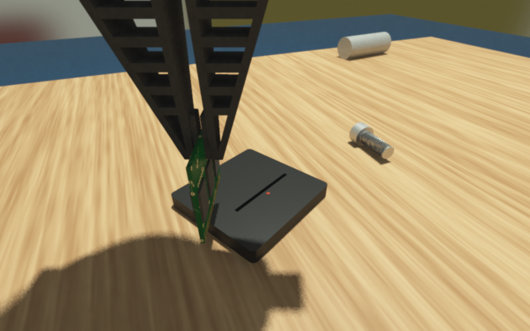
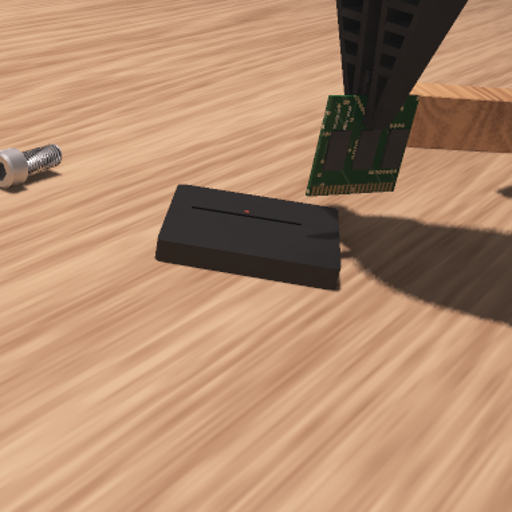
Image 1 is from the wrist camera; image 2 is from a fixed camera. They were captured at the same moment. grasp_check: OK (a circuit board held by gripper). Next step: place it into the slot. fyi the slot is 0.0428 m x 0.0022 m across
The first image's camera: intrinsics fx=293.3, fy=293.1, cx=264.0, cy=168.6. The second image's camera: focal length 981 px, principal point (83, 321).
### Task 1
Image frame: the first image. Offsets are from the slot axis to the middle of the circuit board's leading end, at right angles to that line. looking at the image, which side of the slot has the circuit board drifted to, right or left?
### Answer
left
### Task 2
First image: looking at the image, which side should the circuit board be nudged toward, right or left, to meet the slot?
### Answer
right
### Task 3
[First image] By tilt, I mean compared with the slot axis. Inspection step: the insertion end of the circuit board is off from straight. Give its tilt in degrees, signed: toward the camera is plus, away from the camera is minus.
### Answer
-2°
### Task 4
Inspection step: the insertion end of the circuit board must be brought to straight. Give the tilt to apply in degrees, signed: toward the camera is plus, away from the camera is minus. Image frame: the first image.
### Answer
2°
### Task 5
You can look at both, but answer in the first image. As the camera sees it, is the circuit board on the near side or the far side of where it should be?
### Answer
the near side
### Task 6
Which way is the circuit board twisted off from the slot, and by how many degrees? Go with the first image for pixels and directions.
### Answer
Counterclockwise, 39°
